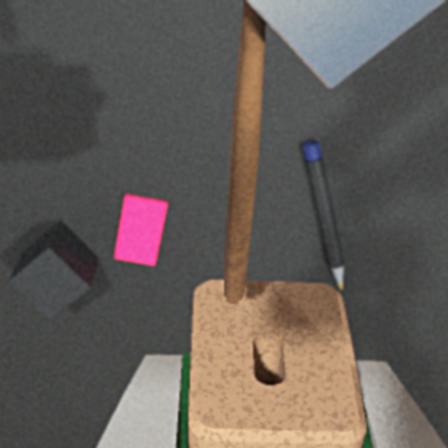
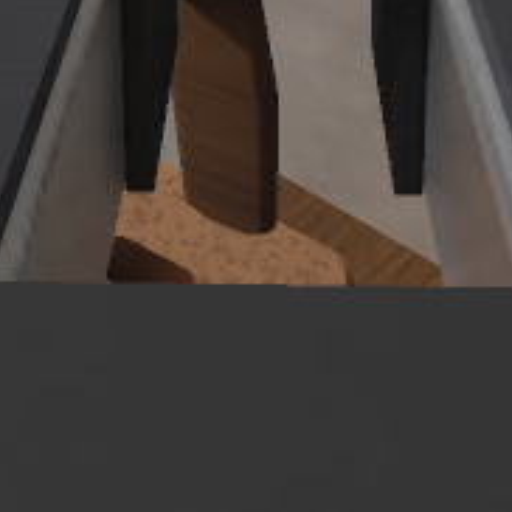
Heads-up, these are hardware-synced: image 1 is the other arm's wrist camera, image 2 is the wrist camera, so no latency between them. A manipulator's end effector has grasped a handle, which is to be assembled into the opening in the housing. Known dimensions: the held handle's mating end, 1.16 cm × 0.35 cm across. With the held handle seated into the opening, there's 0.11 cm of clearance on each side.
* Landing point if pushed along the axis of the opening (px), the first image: (229, 337)
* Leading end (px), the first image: (232, 288)
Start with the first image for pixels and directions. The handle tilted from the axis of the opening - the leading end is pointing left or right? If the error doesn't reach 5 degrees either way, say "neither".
neither
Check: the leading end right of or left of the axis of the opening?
Left
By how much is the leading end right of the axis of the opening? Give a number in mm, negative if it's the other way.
-7.7
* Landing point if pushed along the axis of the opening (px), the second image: (210, 243)
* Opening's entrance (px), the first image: (268, 358)
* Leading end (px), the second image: (231, 219)
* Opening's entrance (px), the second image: (146, 274)
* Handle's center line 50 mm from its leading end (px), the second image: (219, 19)
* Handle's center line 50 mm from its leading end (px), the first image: (251, 57)
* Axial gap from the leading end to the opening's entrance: 12.0 mm
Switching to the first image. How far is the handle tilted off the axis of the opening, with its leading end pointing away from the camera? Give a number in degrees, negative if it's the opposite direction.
15
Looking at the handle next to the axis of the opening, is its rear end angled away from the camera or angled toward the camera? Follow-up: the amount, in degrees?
Toward, 15 degrees
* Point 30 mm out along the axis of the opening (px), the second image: (194, 210)
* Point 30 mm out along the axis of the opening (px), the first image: (283, 223)
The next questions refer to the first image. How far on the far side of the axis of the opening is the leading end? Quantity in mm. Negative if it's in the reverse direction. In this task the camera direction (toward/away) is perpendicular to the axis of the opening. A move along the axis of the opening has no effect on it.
5.0
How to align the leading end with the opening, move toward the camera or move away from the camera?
Toward
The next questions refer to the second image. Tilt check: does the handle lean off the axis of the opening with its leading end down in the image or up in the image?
Down
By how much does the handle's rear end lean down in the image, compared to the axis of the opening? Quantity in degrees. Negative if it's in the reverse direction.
-6
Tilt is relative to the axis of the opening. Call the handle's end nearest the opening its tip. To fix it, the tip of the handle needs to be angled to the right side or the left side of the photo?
It needs to be angled to the left side.
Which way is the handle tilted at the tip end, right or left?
Right
